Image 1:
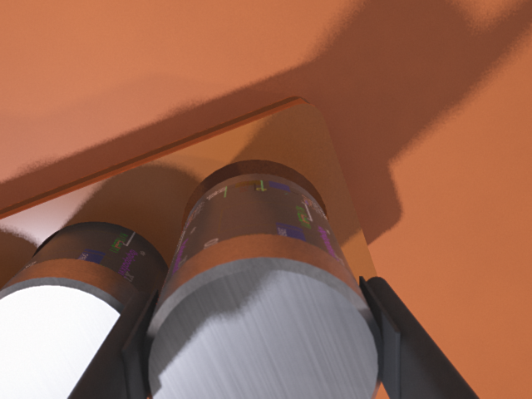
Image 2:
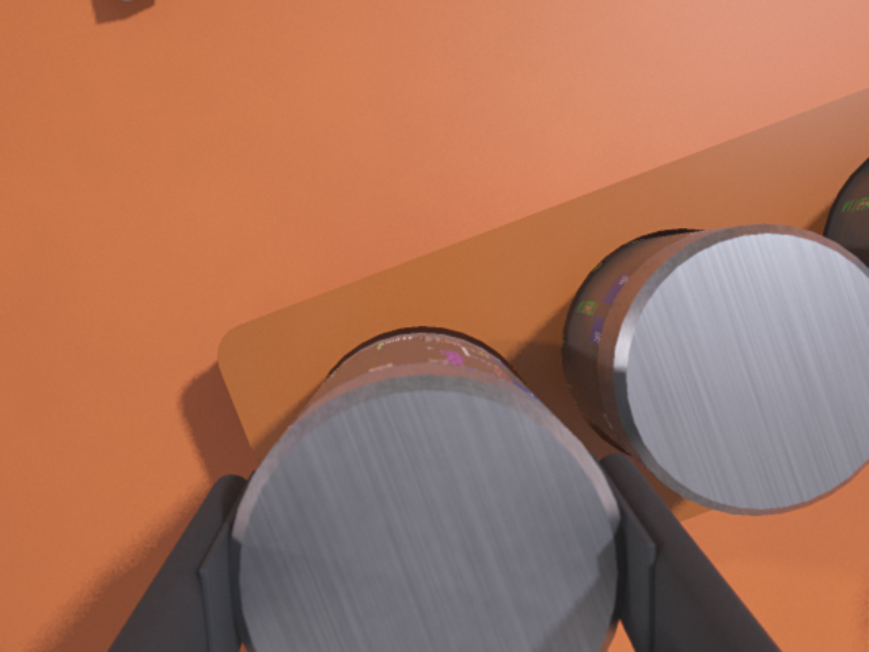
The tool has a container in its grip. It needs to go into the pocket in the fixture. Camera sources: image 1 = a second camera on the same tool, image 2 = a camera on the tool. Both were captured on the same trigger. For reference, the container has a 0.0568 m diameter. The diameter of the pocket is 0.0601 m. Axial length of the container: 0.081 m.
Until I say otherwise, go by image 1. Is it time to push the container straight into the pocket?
Yes. It's lined up and straight, so slide it straight in.
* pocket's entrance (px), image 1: (255, 232)
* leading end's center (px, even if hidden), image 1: (256, 243)
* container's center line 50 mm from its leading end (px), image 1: (260, 308)
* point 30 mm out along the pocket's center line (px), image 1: (257, 262)
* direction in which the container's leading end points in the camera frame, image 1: [-0.03, -0.29, 0.96]
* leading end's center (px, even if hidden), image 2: (422, 450)
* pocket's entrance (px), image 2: (423, 444)
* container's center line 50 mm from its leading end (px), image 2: (425, 512)
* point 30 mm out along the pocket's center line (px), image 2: (424, 474)
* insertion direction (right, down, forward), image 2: [-0.01, -0.07, 1.00]
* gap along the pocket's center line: 1.04 cm
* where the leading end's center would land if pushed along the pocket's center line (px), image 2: (422, 441)
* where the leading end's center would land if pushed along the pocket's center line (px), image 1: (256, 234)
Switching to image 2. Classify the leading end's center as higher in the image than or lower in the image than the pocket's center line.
higher
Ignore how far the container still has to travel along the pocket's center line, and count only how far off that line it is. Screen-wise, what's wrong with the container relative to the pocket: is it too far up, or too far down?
It's too far up on the screen.
